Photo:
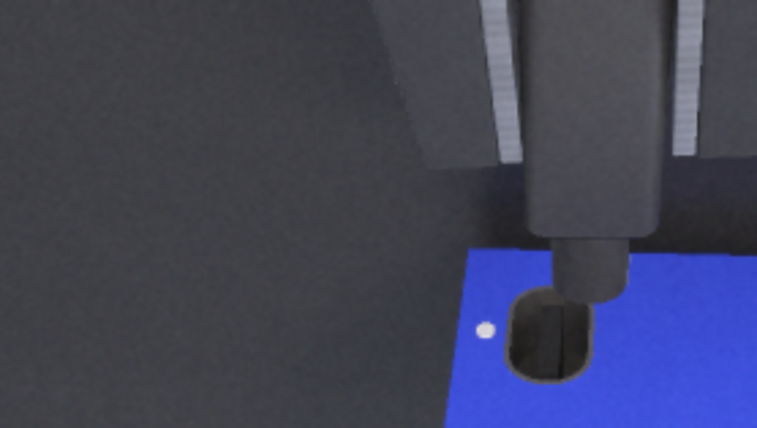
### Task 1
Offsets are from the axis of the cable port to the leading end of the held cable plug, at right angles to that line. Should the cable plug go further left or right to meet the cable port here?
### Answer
left
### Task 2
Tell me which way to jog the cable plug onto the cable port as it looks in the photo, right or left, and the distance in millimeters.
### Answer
Left, 4.3 millimeters
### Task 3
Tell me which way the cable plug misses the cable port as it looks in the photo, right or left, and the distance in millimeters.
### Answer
Right, 4.3 millimeters
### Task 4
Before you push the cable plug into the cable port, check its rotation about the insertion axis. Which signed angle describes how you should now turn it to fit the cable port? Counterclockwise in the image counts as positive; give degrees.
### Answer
-3°
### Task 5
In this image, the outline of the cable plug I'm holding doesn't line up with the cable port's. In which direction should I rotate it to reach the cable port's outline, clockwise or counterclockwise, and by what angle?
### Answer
Clockwise, 3°.
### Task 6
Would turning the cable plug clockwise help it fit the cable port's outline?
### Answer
Yes.
